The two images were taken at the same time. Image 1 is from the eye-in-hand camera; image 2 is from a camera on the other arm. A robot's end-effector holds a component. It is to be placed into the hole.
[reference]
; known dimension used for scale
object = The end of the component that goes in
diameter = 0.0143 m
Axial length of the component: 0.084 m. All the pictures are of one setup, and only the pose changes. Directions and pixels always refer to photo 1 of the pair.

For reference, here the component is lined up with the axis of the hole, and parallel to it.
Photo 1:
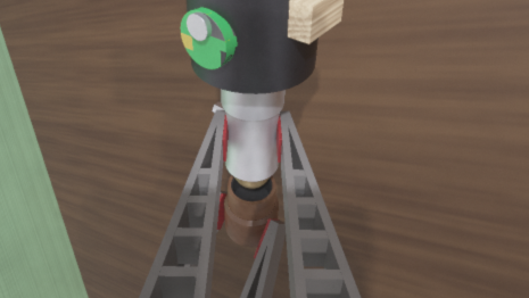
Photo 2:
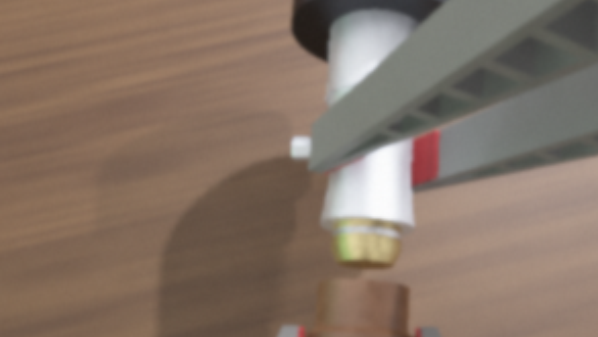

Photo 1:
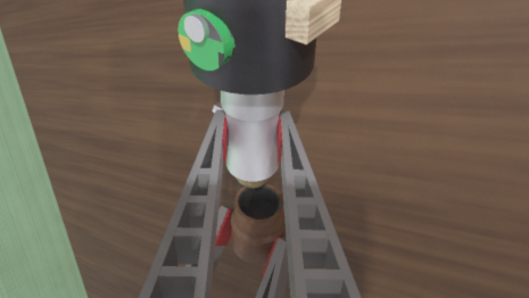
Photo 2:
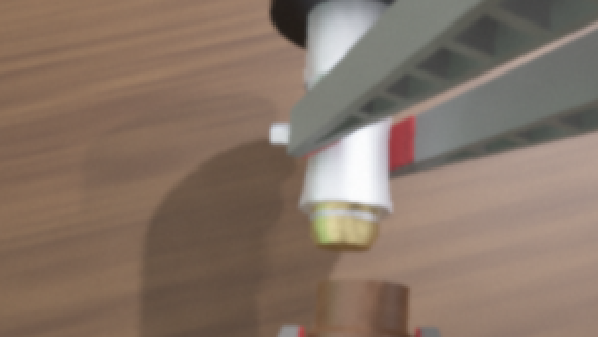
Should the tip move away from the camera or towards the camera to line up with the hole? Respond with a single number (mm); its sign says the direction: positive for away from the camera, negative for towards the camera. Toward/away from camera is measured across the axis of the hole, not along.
-5
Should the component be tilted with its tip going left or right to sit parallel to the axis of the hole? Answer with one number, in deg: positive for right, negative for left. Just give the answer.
-1
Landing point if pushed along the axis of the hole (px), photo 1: [252, 191]
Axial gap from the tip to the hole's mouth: 8 mm

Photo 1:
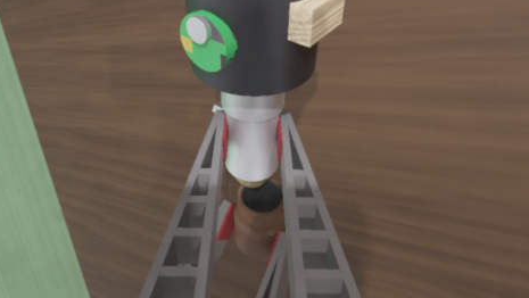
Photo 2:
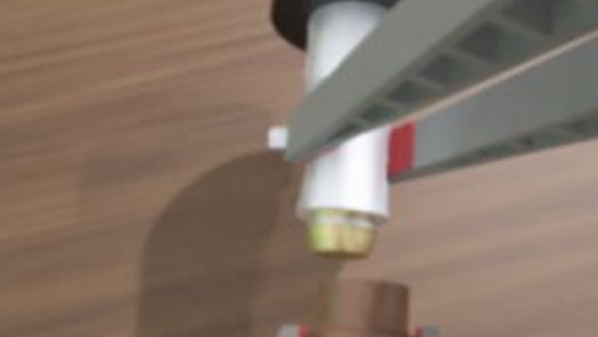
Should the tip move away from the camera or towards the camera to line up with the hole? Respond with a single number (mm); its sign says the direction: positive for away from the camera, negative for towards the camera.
-4
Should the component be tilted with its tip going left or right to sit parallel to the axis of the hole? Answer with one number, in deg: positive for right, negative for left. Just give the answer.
0
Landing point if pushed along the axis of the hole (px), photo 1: [251, 187]
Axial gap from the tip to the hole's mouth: 6 mm
